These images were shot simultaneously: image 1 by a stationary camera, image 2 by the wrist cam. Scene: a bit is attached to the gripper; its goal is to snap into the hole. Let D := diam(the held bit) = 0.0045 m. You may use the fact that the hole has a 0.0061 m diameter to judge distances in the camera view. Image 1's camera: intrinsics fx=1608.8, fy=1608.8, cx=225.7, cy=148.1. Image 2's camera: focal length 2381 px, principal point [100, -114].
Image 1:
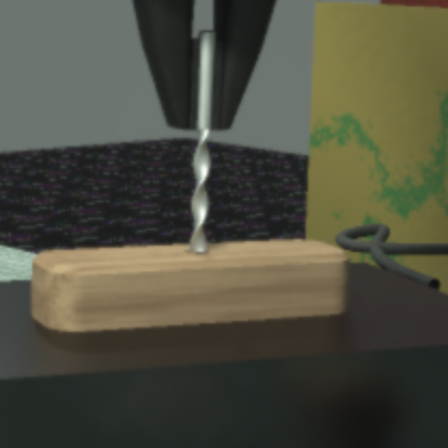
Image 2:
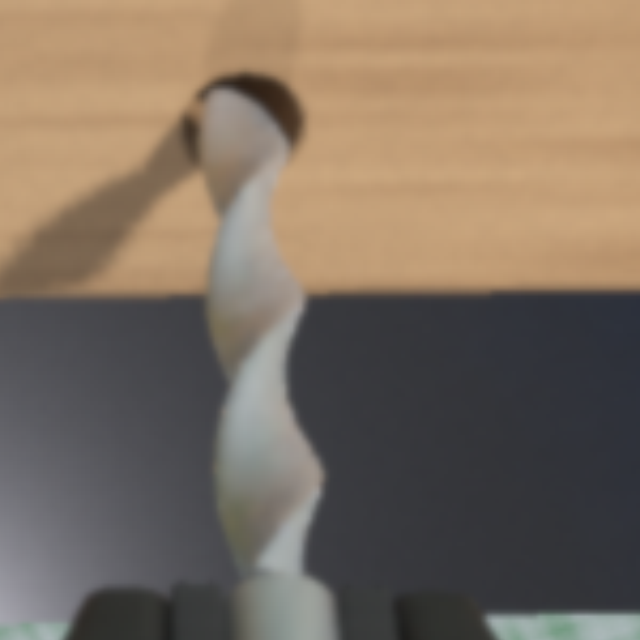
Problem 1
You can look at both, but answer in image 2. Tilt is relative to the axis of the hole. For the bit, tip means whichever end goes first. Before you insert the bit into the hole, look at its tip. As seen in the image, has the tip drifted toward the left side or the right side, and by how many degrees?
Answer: The right side, 2.4 degrees
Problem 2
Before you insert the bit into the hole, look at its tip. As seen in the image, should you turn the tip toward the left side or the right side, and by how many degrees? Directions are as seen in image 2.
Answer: The left side, 2.4 degrees
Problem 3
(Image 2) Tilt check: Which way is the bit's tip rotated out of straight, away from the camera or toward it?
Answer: The tip is rotated 3.0° toward the camera.
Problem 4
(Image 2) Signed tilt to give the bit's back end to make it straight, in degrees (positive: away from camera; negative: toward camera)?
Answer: -3.0°
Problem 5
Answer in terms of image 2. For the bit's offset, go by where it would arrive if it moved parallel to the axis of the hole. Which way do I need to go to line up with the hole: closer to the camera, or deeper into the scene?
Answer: Deeper into the scene.
